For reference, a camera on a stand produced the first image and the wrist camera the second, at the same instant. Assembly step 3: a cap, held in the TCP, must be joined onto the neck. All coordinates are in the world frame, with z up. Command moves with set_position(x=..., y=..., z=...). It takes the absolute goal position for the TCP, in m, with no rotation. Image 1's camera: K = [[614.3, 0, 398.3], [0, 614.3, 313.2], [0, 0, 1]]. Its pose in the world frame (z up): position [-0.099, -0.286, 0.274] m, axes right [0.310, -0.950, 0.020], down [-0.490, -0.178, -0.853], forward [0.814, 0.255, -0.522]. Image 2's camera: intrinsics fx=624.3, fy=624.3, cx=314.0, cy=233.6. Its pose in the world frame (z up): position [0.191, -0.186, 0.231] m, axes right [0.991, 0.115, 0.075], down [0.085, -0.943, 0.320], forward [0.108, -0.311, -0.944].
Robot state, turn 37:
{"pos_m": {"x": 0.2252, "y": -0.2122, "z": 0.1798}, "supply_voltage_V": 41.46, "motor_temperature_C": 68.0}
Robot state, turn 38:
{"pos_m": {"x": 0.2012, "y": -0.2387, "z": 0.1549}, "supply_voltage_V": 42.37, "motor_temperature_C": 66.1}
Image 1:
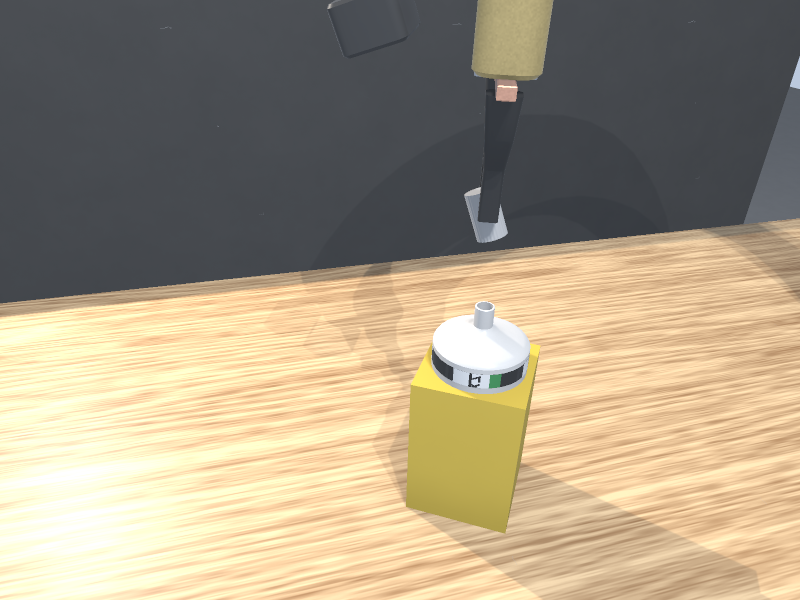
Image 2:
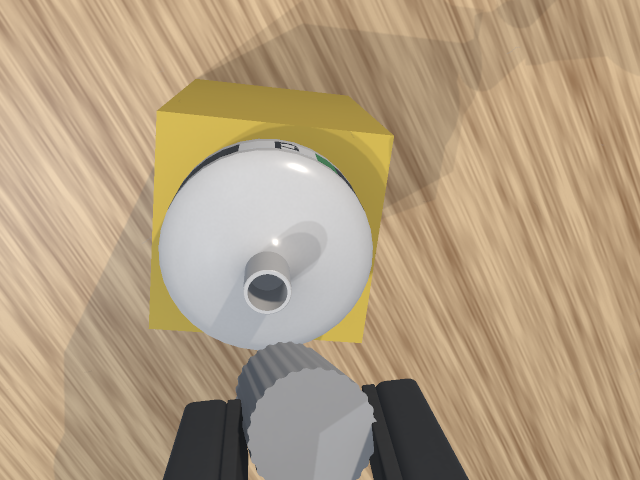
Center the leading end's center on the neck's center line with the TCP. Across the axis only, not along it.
set_position(x=0.1984, y=-0.2393, z=0.1549)
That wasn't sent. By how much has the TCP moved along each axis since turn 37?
{"x": -0.0240, "y": -0.0265, "z": -0.0249}
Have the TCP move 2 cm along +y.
set_position(x=0.2012, y=-0.2187, z=0.1549)
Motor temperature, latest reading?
66.1 C
